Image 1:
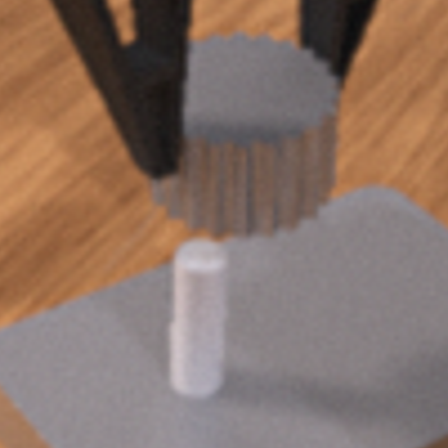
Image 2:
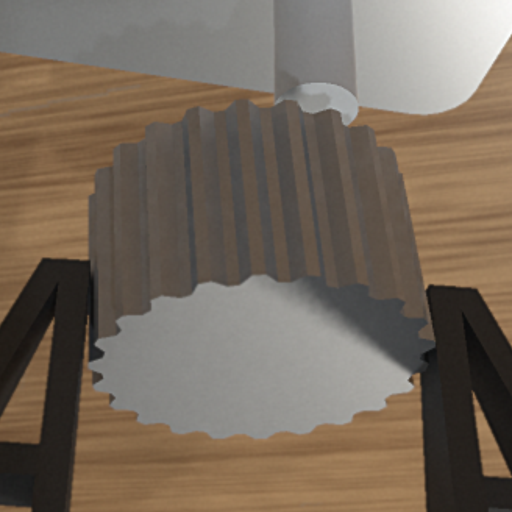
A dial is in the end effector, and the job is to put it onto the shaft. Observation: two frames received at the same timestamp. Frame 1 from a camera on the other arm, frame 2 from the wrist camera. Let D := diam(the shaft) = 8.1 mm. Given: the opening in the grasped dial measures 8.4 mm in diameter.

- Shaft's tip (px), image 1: (202, 255)
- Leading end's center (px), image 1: (240, 178)
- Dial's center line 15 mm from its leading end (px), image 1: (241, 97)
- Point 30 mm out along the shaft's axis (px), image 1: (208, 87)
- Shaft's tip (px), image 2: (316, 109)
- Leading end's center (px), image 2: (244, 200)
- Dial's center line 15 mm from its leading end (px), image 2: (258, 346)
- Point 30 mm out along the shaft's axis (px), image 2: (325, 393)
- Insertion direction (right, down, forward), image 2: [0.06, -0.82, 0.57]
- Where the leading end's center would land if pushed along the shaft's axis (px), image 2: (245, 101)
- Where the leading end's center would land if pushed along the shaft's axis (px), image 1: (237, 239)
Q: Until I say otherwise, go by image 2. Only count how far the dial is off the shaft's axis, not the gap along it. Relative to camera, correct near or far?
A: Far
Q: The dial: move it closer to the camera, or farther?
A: Farther
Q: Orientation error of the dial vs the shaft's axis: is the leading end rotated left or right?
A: Left
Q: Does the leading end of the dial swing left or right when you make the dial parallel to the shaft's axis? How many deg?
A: Right, 5°
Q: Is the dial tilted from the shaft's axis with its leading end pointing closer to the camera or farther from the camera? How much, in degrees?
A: Farther, 1°
